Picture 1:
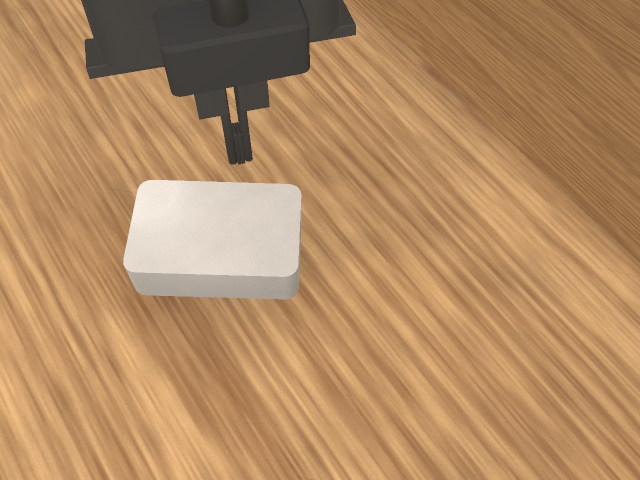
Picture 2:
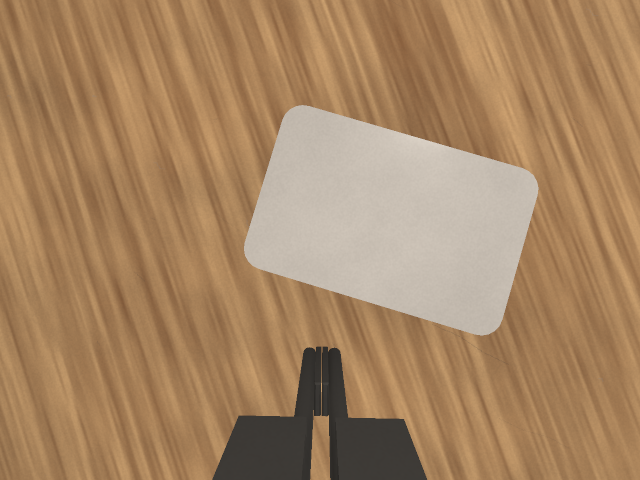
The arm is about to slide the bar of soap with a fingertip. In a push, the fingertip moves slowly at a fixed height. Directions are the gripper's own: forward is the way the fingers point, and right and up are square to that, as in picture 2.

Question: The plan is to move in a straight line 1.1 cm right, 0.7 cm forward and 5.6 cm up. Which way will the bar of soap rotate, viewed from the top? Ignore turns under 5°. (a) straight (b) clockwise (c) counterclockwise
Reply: b
